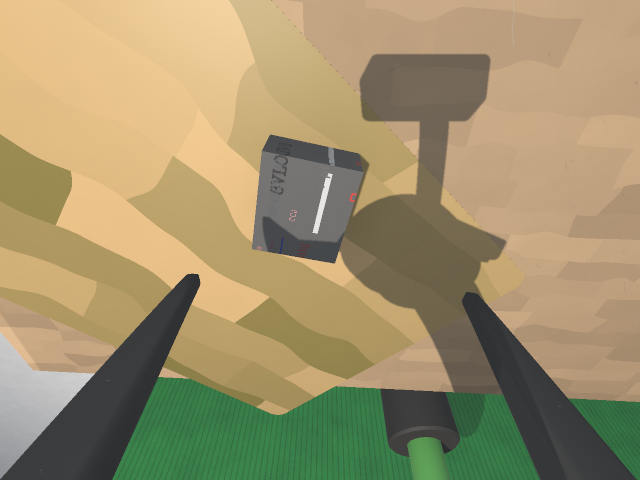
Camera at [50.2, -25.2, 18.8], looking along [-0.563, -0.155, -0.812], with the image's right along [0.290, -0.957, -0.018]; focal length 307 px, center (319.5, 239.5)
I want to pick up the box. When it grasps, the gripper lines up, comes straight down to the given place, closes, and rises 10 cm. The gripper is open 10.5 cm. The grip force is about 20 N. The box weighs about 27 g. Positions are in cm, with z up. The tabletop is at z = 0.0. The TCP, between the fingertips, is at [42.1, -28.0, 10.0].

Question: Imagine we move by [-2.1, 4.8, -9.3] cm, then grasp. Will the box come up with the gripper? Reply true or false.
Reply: false

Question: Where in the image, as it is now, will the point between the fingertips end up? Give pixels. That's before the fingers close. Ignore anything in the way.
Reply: [251, 193]

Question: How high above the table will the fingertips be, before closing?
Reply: 0.7 cm

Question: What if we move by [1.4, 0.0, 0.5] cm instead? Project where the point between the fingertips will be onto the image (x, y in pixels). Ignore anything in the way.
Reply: [345, 272]

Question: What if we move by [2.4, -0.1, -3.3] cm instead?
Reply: [351, 197]
